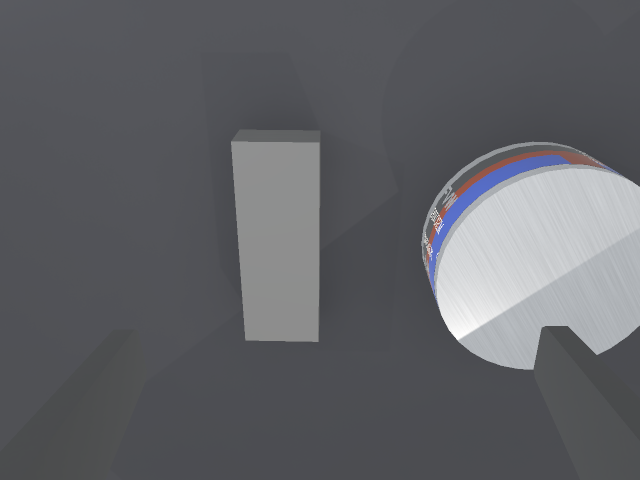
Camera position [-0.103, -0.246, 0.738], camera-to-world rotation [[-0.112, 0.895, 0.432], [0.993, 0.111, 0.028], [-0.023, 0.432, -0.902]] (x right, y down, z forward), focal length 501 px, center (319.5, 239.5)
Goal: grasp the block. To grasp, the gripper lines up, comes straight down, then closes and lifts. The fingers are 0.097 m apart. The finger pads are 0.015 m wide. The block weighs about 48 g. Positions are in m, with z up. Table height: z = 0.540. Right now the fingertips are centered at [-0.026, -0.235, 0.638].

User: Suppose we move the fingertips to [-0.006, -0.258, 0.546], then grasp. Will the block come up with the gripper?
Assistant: Yes.

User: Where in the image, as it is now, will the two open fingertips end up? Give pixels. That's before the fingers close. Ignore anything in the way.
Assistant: [163, 247] and [389, 244]

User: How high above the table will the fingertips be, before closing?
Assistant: 0.006 m

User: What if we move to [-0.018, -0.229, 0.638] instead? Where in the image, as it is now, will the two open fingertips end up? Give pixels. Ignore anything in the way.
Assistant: [168, 379] and [552, 377]

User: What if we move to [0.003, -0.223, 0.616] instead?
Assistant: [207, 384] and [519, 383]

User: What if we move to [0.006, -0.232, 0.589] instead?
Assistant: [200, 336] and [469, 334]

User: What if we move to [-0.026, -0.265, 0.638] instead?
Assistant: [19, 338] and [413, 335]
